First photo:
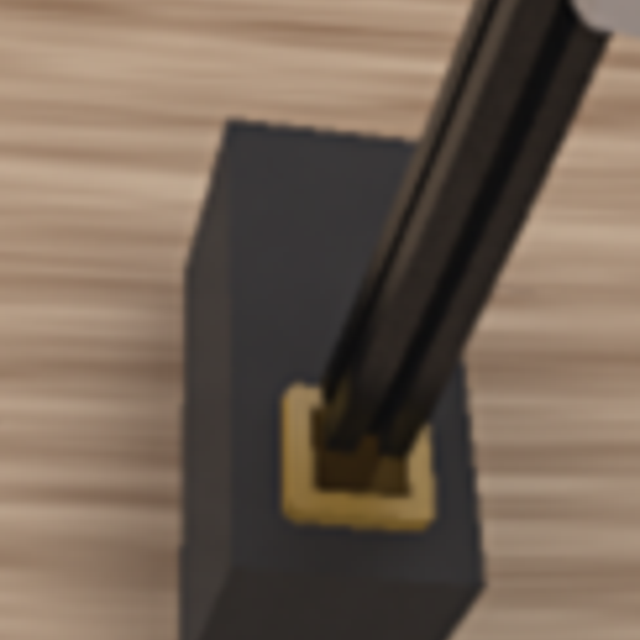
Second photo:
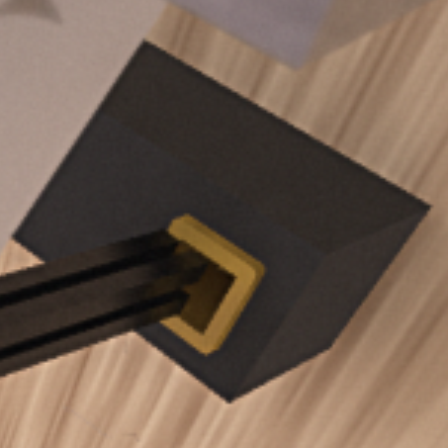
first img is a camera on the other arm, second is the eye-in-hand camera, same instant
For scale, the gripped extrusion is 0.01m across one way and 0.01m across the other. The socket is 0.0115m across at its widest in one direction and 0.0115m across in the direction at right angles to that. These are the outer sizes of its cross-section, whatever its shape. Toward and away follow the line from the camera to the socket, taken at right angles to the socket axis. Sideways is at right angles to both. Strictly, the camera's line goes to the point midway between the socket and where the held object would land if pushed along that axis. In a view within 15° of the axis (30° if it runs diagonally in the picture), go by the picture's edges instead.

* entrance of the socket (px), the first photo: (359, 452)
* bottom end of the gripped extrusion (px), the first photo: (364, 420)
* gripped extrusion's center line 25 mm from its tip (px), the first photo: (429, 277)
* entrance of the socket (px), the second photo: (191, 287)
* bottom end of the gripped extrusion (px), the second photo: (172, 271)
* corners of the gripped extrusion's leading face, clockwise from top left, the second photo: (163, 228), (209, 262), (180, 314), (137, 280)
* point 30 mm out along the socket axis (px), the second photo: (71, 339)
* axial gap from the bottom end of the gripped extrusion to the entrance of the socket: 0.5 mm
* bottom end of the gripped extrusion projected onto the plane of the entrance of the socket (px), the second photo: (174, 271)
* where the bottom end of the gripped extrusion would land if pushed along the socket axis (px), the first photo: (362, 422)
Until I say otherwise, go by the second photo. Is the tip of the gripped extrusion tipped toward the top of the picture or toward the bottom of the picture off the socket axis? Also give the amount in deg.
3° down
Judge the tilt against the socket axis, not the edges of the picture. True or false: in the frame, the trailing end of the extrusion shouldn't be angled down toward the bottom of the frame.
False
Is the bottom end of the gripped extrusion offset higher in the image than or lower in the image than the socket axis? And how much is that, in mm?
3.6 mm higher
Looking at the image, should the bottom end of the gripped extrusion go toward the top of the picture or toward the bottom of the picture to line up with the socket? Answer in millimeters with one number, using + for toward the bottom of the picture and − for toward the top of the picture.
3.6
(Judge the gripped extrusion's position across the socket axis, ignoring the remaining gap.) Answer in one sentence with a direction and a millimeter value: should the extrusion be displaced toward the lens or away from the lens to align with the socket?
It should be displaced 2.0 mm toward the lens.
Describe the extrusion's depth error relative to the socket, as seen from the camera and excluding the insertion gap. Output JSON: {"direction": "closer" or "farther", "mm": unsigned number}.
{"direction": "farther", "mm": 2.0}
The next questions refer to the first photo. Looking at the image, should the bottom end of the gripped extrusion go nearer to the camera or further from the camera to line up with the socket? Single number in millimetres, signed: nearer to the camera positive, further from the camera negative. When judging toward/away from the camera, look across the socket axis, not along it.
4.0
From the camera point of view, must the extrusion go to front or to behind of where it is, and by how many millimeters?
To front, 4.0 mm
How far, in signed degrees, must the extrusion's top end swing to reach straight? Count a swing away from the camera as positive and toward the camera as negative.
-3°
